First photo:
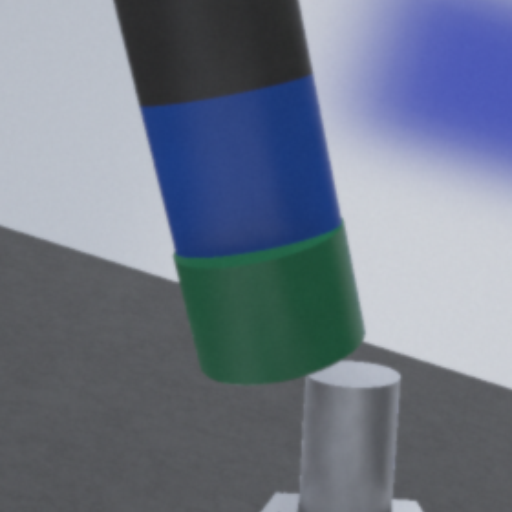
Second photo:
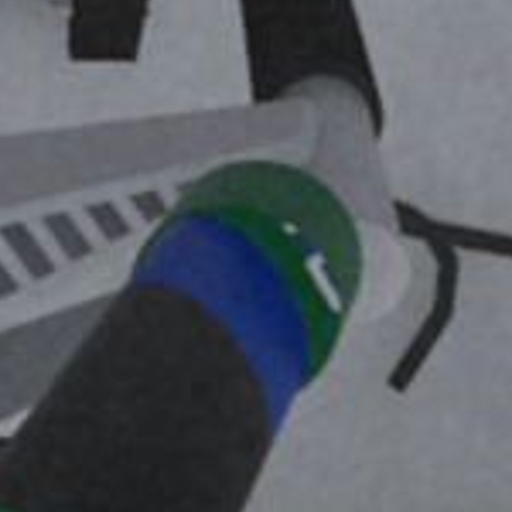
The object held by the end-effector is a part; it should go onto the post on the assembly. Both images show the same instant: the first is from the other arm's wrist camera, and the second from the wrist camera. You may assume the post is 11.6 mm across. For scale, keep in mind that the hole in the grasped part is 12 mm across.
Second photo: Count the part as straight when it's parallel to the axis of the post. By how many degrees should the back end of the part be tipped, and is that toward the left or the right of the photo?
13°, toward the right.

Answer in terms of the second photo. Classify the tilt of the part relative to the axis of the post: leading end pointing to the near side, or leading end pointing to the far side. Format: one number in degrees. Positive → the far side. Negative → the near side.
+9

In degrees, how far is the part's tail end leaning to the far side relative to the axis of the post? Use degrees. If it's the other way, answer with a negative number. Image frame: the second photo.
-9

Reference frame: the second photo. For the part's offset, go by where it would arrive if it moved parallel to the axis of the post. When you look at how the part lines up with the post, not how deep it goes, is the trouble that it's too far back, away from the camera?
No
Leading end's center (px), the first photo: [283, 348]
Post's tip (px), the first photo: [353, 373]
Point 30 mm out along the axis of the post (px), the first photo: [367, 127]
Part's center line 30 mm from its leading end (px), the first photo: [227, 95]
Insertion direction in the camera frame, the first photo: [-0.06, 0.99, 0.16]
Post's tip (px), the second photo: [350, 273]
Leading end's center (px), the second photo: [262, 255]
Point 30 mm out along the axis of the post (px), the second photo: [384, 439]
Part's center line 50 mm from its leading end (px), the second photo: [127, 488]
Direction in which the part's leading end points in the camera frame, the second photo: [0.26, -0.25, 0.93]
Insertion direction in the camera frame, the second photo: [0.00, -0.37, 0.93]
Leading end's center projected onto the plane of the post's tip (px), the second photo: [260, 236]
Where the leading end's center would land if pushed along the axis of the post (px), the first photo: [281, 382]

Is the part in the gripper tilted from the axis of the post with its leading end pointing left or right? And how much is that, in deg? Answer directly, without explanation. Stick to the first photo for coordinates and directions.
Right, 14°

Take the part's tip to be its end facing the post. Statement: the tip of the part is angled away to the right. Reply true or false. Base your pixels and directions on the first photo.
true
